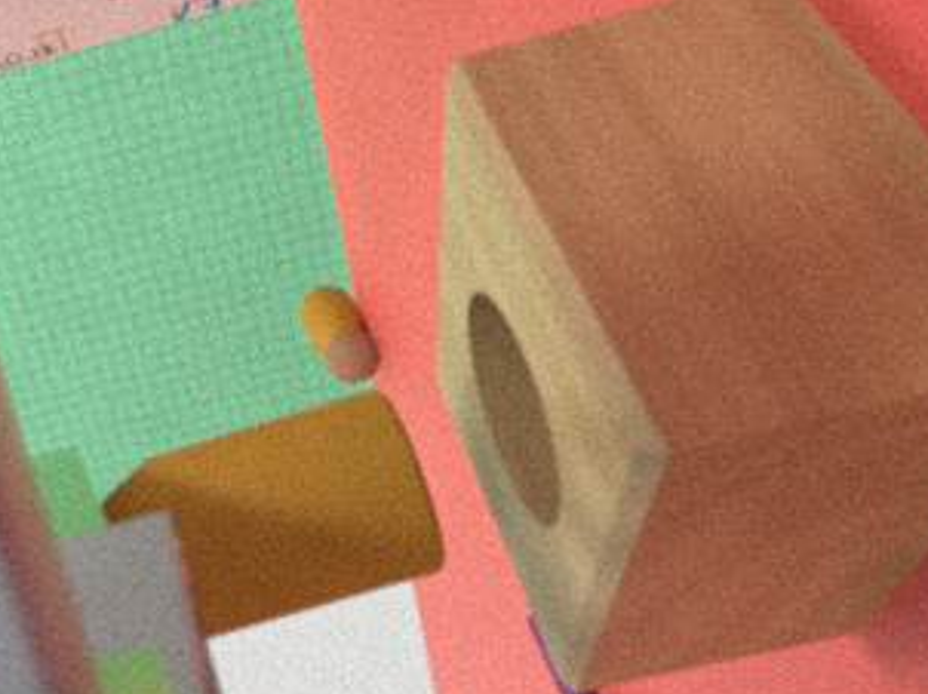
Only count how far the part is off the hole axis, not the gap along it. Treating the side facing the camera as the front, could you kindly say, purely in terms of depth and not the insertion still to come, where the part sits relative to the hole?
Behind it
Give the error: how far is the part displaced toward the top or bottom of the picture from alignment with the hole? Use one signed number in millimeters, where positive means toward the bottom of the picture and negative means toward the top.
+3.6 mm
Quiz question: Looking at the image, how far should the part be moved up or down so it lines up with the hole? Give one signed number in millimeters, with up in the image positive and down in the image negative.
+3.6 mm
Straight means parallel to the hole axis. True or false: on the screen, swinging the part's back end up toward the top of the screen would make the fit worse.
False
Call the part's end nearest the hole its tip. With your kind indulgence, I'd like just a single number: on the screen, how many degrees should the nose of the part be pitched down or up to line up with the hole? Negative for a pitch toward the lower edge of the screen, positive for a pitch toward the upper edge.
-3°
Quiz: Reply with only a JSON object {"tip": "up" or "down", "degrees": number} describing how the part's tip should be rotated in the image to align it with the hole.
{"tip": "down", "degrees": 3}
